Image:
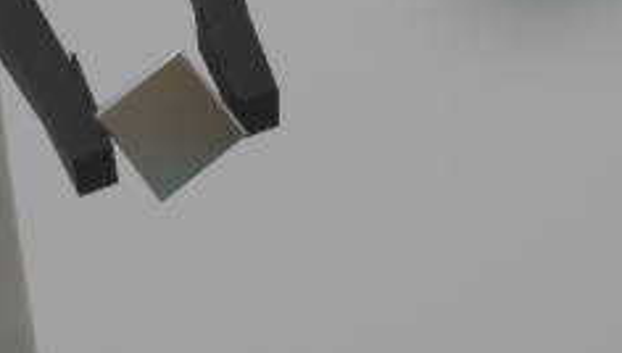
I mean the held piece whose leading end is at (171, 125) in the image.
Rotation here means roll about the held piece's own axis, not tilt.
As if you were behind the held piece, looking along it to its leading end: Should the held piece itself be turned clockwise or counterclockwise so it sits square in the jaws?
counterclockwise
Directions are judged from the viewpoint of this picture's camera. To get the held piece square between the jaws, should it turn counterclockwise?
no
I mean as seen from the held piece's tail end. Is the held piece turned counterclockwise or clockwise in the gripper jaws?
clockwise
